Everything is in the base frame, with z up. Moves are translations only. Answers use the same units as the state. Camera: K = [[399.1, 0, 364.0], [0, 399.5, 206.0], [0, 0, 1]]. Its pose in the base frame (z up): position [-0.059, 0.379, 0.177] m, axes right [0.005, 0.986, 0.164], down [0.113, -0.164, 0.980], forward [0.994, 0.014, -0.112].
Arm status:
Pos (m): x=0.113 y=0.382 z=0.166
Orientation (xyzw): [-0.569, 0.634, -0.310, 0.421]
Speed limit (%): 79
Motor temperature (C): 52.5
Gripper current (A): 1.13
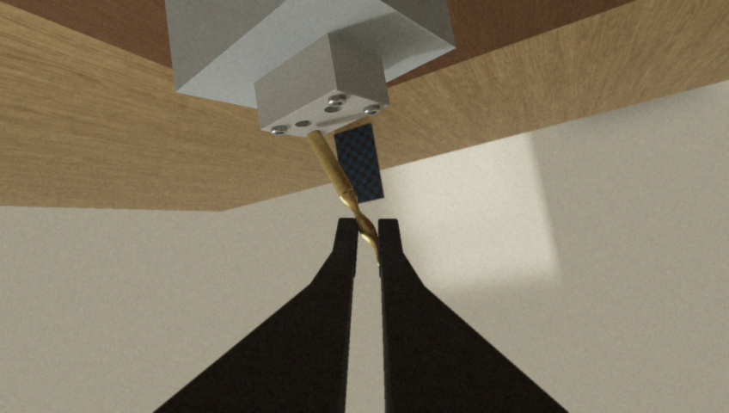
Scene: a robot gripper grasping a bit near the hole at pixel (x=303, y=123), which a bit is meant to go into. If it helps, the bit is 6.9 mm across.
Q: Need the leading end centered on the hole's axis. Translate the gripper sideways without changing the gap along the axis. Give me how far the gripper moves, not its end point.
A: x=-0.006 y=-0.003 z=0.000
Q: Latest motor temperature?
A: 52.5 C
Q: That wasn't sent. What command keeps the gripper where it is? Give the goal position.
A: x=0.113 y=0.382 z=0.166
